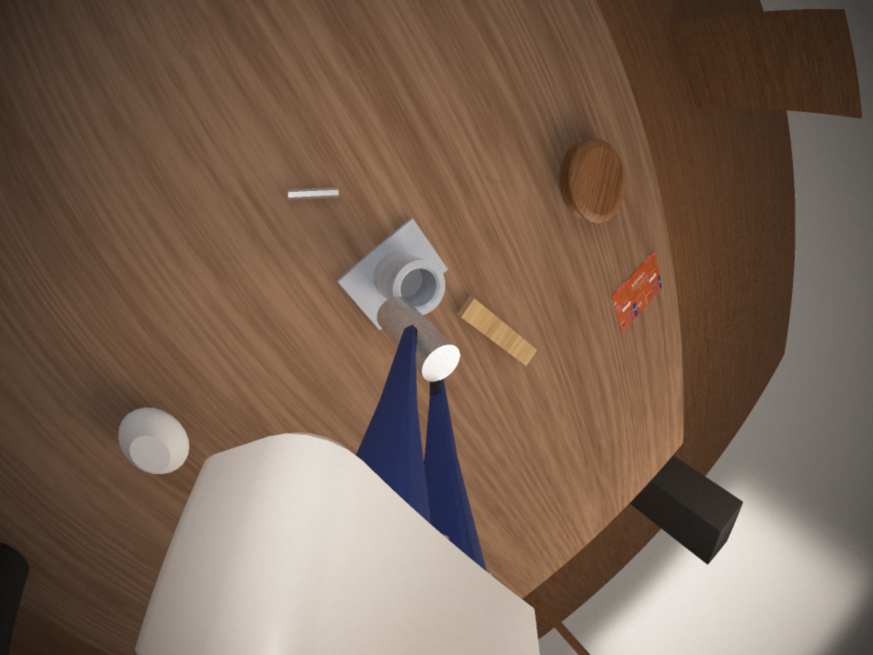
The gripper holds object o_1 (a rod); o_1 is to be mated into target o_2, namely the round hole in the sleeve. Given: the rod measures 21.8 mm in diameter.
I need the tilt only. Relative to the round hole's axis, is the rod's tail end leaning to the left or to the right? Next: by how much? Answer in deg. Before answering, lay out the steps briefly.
Tip at (393, 313)
50 mm back along its center line: (440, 362)
If it were straight, that would be at (430, 342)
The difference has a component of 11.7 px to the right
At about 1.91 px/mm, that's 11.7 / 1.91 = 6.1 mm
Its tail end leans asin(6.1 / 50) = 7° that way, so its tip points to the left
=> right, 7 degrees

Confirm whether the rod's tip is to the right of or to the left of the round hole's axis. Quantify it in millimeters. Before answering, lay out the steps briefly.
Tip at (393, 313), round hole at (419, 288)
Gap along the axis ≈ 4.5 mm
Pushed straight in, it lands at (391, 310)
Its miss has a component of 29.3 px to the left
Scale that way ≈ 1.58 px/mm
Offset = 29.3 / 1.58 = 18.5 mm
=> left, 18.5 mm

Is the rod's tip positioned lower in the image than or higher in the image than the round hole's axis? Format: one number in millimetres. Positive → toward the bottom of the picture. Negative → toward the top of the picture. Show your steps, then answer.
Tip at (393, 313), round hole at (419, 288)
Gap along the axis ≈ 4.5 mm
Pushed straight in, it lands at (391, 310)
Its miss has a component of 18.9 px toward the bottom of the picture
Scale that way ≈ 1.63 px/mm
Offset = 18.9 / 1.63 = 11.6 mm
=> 11.6

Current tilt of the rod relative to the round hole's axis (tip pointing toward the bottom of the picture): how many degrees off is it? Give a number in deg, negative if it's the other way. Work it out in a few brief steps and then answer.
Tip at (393, 313)
50 mm back along its center line: (440, 362)
If it were straight, that would be at (430, 342)
The difference has a component of 23.4 px toward the bottom of the picture
At about 1.91 px/mm, that's 23.4 / 1.91 = 12.3 mm
Its tail end leans asin(12.3 / 50) = 14° that way, so its tip points toward the top of the picture
=> -14
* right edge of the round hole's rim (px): (437, 286)
